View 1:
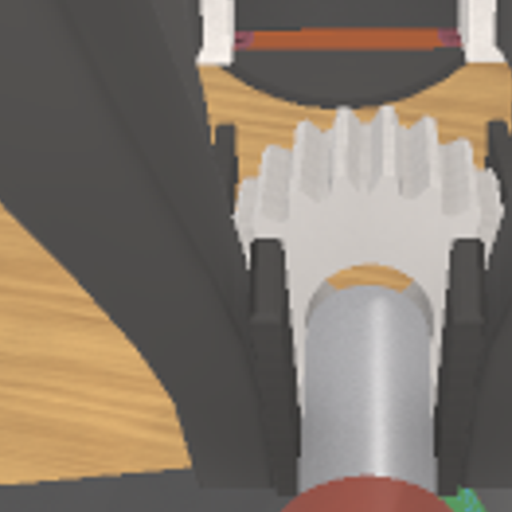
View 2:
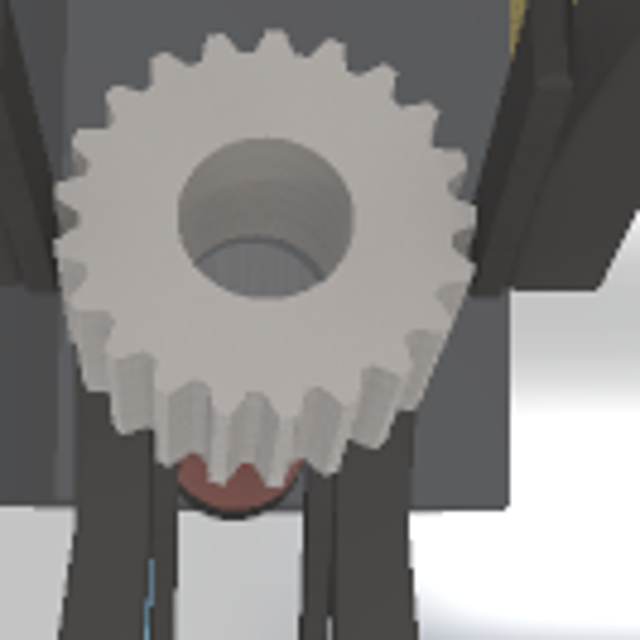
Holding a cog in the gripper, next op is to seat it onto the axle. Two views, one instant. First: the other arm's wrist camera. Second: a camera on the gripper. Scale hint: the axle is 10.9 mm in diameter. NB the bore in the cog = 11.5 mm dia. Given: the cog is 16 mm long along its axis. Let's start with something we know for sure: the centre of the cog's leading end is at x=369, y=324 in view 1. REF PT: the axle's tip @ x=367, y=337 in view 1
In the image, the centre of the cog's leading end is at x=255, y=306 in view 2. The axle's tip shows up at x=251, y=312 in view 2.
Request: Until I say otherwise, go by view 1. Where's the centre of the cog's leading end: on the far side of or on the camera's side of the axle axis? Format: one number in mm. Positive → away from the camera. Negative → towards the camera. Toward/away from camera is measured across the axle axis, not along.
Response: 0.0
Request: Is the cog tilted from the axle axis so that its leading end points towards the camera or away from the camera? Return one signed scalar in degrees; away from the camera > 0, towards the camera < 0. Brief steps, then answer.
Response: Leading end at x=369, y=324
10 mm back along its center line: x=370, y=274
If it were straight, that would be at x=369, y=261
The difference has a component of 12.0 px away from the camera
At about 9.14 px/mm, that's 12.0 / 9.14 = 1.3 mm
Its back end leans asin(1.3 / 10) = 7° that way, so its leading end points towards the camera
Answer: -7
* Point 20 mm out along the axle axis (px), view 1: x=367, y=216
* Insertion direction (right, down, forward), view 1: [0.00, 0.72, -0.70]
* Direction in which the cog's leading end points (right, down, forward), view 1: [-0.01, 0.62, -0.78]
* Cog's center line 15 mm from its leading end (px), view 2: x=264, y=225
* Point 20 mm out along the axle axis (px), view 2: x=261, y=241
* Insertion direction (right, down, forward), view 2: [0.00, 0.19, 0.98]
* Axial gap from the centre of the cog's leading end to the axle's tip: 2.0 mm
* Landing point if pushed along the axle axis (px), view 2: x=254, y=313
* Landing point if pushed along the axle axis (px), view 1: x=369, y=337
